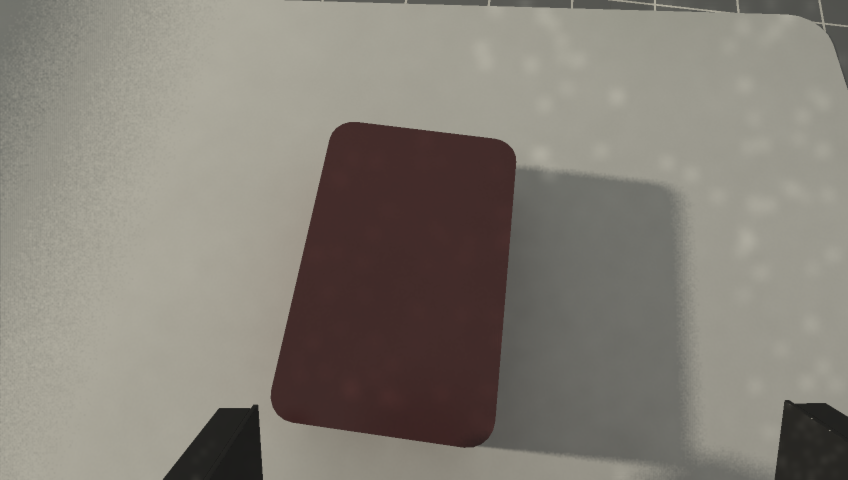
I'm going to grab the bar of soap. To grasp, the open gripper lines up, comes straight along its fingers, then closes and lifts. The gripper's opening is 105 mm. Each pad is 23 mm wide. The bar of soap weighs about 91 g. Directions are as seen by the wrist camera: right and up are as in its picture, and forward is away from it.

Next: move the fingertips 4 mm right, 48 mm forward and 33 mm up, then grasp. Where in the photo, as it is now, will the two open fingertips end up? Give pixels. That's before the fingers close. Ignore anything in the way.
(328, 276) and (678, 274)

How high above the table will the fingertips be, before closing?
8 mm

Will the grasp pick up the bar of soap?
No

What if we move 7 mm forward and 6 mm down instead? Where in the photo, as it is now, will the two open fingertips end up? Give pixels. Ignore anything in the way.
(271, 471) and (755, 466)
